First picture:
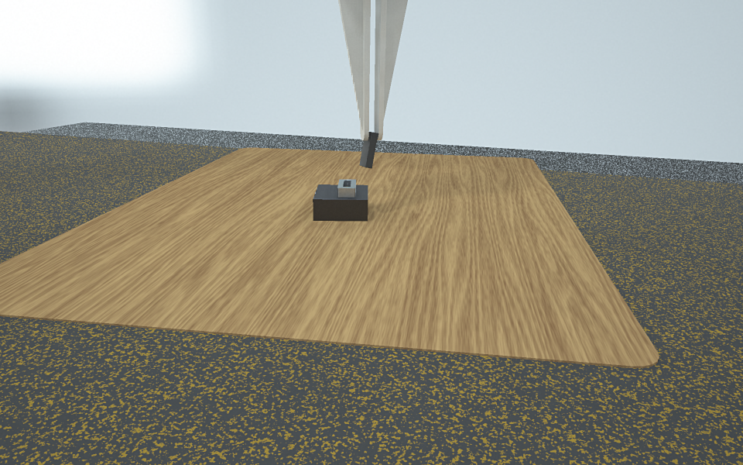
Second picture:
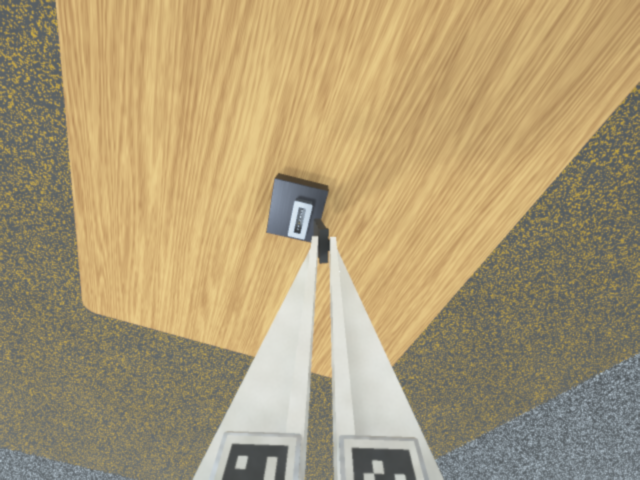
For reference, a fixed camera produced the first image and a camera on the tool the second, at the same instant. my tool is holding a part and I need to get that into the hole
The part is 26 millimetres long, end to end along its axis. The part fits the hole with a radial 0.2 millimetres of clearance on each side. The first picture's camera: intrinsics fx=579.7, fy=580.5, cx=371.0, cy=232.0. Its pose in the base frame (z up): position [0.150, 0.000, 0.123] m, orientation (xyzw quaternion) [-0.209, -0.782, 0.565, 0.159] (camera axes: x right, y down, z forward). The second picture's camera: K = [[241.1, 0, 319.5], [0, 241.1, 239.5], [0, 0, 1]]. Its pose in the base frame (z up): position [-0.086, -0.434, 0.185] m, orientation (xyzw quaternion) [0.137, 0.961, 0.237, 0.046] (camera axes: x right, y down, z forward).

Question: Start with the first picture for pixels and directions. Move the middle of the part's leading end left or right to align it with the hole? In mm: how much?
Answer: Left, 13.5 mm
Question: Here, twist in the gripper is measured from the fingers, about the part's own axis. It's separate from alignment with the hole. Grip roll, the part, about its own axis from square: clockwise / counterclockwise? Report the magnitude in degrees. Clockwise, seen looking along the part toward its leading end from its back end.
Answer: Counterclockwise, 0.7°
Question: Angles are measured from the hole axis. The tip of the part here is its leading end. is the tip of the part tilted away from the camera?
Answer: no
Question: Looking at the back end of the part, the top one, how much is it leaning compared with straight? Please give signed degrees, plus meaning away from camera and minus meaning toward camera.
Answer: +9.3°
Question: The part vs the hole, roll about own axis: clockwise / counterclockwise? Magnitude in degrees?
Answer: Counterclockwise, 13.2°
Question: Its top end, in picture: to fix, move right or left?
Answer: left
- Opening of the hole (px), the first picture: [347, 183]
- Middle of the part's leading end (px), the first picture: [365, 167]
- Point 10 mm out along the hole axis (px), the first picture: [347, 170]
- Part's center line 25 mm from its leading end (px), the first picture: [371, 133]
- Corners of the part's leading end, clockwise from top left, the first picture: [359, 165], [365, 166], [372, 168], [365, 167]
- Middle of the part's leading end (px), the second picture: [317, 232]
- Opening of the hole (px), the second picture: [299, 221]
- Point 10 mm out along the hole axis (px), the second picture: [298, 226]
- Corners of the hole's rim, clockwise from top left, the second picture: [298, 206], [306, 208], [300, 234], [293, 232]
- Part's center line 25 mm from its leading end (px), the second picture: [323, 246]
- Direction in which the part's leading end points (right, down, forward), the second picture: [-0.17, -0.35, 0.92]
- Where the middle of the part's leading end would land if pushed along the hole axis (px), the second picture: [317, 225]
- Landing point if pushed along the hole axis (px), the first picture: [365, 183]
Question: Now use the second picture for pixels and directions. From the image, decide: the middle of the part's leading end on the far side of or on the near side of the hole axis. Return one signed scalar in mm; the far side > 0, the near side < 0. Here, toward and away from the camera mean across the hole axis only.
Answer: 1.0
